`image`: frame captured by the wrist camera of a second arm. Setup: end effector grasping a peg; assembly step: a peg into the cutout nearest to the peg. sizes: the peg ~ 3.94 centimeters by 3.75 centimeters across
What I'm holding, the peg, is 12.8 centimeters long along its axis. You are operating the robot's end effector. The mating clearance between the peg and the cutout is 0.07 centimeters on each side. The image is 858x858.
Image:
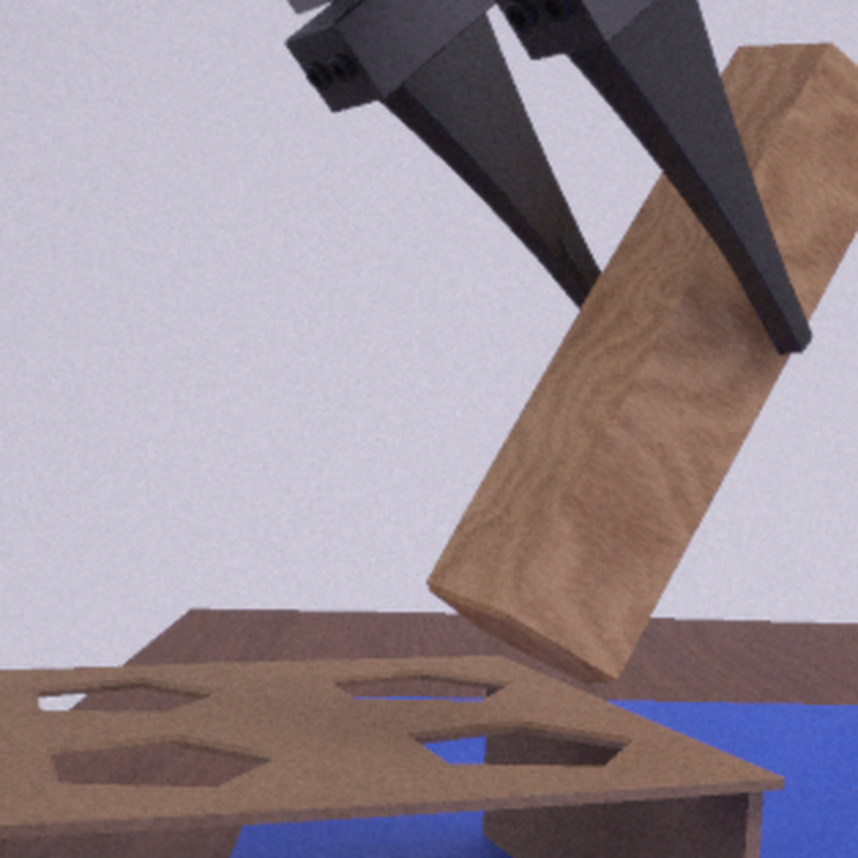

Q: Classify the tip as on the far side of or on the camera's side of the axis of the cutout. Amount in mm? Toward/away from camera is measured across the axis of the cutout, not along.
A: Hard to tell from this view: probably between 8 mm to the camera's side and 3 mm to the far side. I'd look again from closer, or from another side.
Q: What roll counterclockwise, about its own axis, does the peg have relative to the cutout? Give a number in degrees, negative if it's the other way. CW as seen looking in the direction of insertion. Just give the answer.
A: 19
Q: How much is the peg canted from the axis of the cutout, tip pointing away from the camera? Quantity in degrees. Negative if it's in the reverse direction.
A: -14
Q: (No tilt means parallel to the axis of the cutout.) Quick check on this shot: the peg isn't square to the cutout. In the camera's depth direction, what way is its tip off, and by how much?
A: Toward the camera, 14°
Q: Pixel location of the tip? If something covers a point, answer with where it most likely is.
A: (521, 642)
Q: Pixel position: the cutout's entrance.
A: (522, 743)
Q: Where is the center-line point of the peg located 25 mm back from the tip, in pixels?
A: (586, 523)
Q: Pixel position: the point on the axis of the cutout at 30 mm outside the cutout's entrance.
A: (527, 580)
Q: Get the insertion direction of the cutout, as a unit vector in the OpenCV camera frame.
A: [-0.04, 0.98, 0.18]
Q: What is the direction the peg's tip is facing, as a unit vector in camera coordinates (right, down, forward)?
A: [-0.47, 0.88, -0.10]
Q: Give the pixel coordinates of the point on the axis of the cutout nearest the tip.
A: (525, 642)
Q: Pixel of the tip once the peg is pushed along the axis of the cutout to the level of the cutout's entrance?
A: (518, 743)
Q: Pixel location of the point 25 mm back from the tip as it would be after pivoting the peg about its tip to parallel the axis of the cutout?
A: (526, 505)
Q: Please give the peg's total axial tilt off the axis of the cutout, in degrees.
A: 30
